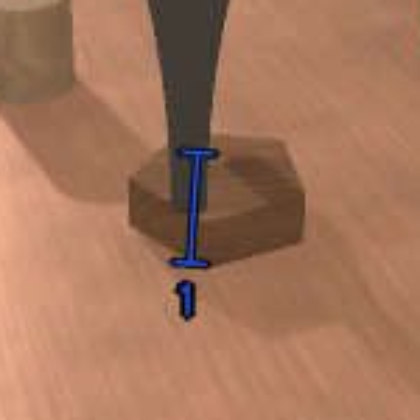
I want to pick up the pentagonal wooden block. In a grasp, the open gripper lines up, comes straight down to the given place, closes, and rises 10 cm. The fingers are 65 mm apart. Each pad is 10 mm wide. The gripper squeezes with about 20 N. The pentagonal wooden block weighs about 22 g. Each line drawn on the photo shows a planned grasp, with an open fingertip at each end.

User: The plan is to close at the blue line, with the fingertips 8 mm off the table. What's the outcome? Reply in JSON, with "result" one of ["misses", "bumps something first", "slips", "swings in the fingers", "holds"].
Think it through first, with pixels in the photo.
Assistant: Open fingertips: (190, 263) and (197, 153)
Way in: clear.
The fingers overlap it by 10 mm from their tips.
Width at the pads: 51 mm
Once gripped, the pads press on it about 20° from head-on.
Weight: about 22 g
Center of mass: (220, 195), 8 mm horizontally from the middle of where it's gripped
The pads can hold that.
Answer: {"result": "holds"}
